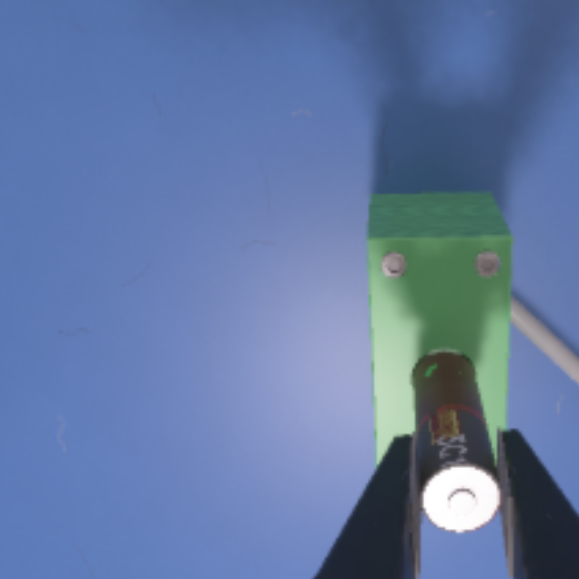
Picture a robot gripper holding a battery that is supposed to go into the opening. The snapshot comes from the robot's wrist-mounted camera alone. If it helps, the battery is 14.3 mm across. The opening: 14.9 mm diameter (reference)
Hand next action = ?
It's lined up and straight, so slide it straight in.
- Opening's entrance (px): [443, 378]
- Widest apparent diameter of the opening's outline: 66 px
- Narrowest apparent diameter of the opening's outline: 60 px
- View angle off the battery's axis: 25°
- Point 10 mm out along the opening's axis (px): [446, 397]
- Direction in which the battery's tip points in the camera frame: [-0.07, -0.44, 0.89]
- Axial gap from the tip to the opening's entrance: 1.2 mm
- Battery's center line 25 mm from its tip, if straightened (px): [451, 432]
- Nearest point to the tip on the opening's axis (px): [444, 381]
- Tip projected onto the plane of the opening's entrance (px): [444, 378]
